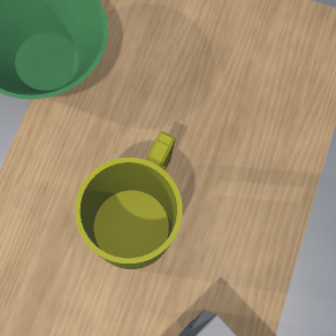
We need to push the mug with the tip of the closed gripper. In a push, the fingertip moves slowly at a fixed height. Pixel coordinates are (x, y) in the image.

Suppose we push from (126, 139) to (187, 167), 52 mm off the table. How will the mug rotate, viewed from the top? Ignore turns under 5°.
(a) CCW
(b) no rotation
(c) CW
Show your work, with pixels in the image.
In the image, it goes mostly right.
The center of mass is at (134, 213).
The push's line passes above the center of mass.
Pushing right, above the center of mass, turns it clockwise.
Answer: c
